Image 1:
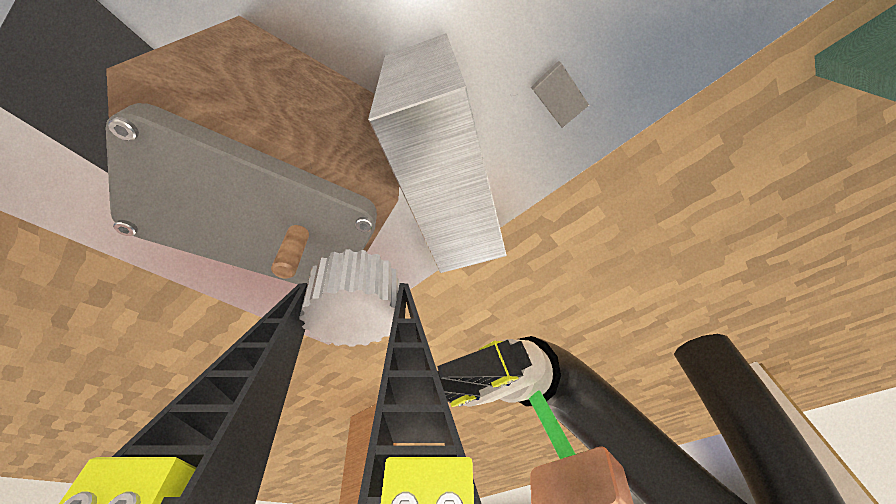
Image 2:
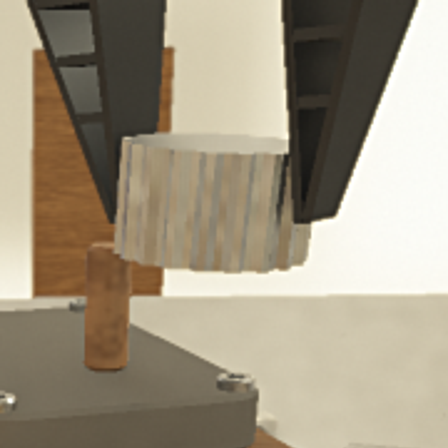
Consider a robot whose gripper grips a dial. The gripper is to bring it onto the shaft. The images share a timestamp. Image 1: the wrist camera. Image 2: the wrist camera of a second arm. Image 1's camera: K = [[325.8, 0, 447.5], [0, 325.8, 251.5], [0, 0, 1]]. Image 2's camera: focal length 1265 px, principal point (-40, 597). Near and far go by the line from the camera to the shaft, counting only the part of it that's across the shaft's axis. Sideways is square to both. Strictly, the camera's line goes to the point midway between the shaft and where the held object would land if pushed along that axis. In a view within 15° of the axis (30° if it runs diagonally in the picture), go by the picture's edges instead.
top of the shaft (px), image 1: (282, 272)
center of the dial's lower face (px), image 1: (355, 280)
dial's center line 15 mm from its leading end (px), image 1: (352, 313)
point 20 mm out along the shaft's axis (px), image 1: (264, 318)
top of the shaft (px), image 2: (109, 244)
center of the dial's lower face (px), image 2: (209, 255)
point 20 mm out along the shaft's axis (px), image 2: (112, 128)
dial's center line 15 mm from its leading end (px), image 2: (219, 161)
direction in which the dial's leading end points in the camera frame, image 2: [-0.02, 0.90, 0.43]
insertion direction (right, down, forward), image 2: [0.02, 0.92, 0.40]
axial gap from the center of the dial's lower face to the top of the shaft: 1 mm
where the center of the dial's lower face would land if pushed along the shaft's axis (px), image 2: (209, 260)
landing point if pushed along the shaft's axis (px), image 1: (355, 278)
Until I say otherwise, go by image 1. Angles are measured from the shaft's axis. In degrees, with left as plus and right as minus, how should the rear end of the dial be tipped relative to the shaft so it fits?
+3°
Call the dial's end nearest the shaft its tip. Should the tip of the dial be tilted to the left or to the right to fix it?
The tip should be tilted to the right.
